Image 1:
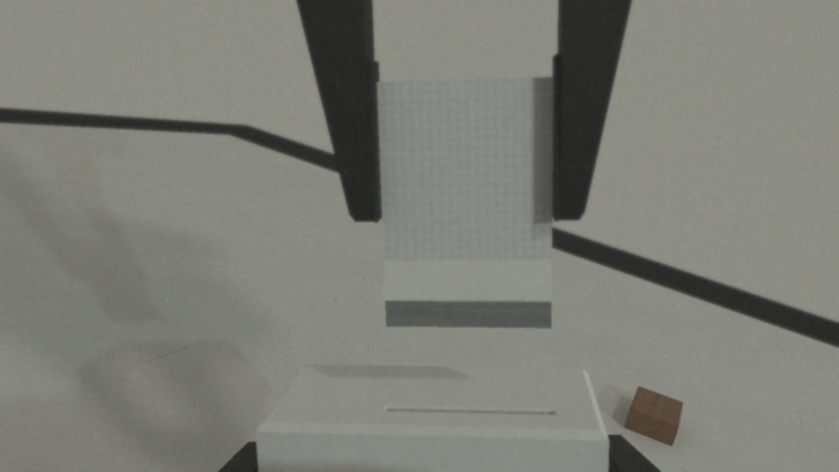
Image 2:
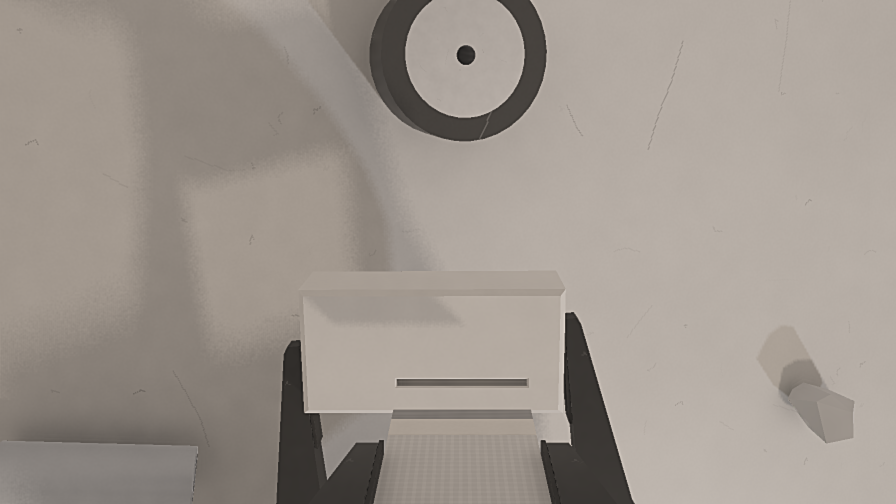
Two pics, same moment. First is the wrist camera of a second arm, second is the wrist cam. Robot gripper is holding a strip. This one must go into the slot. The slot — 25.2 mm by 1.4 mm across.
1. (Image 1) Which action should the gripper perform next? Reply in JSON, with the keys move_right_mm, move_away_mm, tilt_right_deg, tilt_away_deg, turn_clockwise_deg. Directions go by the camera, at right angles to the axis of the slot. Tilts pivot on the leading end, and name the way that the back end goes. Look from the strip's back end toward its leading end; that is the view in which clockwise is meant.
{"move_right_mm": 0.0, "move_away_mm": 0.0, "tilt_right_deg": 0, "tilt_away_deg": 0, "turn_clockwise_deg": 0}

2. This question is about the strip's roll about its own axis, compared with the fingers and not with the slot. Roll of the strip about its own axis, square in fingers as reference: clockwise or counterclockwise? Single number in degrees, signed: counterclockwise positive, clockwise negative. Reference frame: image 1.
0
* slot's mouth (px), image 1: (468, 409)
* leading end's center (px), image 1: (467, 326)
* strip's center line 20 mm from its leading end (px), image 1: (465, 191)
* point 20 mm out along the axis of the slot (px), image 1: (467, 280)
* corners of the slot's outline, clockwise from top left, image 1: (386, 405), (553, 409), (554, 413), (385, 410)
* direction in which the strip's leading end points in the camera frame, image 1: [0.03, 0.98, 0.19]
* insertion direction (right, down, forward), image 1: [0.03, 0.98, 0.19]
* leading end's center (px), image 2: (462, 410)
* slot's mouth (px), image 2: (461, 382)
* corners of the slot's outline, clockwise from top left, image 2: (396, 379), (527, 379), (527, 386), (396, 386)
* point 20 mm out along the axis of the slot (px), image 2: (462, 427)
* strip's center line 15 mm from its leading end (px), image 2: (462, 449)
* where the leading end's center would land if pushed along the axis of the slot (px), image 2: (461, 382)
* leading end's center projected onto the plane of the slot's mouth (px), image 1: (468, 409)
